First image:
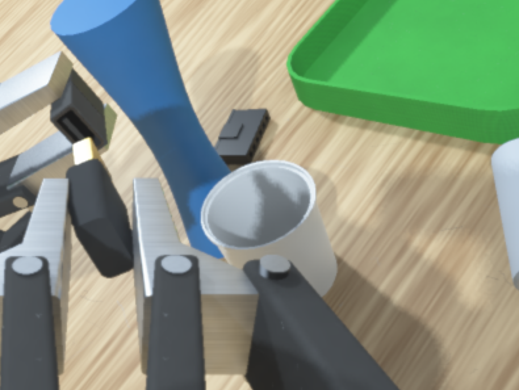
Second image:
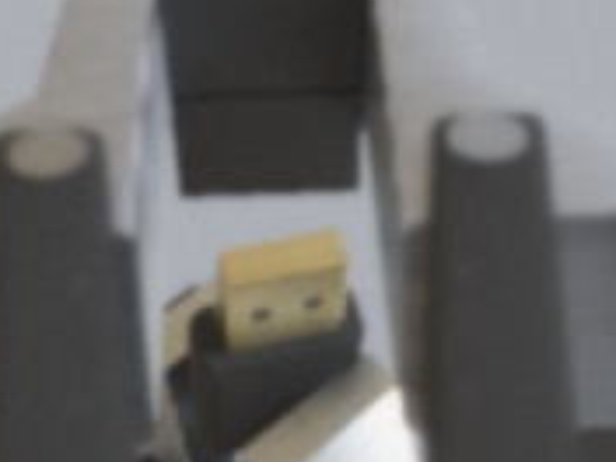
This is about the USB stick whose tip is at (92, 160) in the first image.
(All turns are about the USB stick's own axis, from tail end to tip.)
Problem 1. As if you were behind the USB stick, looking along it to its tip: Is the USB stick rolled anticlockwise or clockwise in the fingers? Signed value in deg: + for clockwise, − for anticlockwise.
-24
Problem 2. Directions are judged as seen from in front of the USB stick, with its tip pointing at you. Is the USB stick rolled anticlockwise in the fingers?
no
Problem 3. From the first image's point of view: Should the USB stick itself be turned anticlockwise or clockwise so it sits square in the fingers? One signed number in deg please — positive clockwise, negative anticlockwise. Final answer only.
24
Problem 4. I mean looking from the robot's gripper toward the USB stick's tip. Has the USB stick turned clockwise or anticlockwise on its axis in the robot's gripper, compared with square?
anticlockwise
